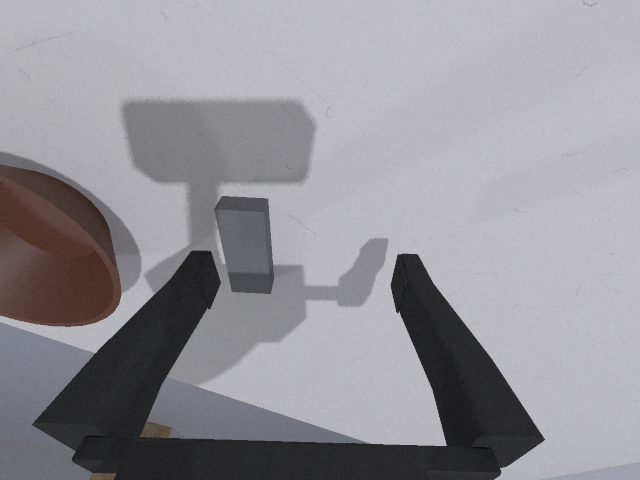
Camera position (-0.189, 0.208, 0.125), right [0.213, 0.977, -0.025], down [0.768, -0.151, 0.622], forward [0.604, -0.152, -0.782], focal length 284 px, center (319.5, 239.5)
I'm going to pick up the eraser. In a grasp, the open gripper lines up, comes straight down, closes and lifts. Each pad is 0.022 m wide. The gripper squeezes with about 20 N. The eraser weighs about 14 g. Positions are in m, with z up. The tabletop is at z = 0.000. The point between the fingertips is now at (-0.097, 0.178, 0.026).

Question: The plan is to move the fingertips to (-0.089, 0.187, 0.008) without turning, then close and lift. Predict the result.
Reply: A finger hits the eraser on the way in.
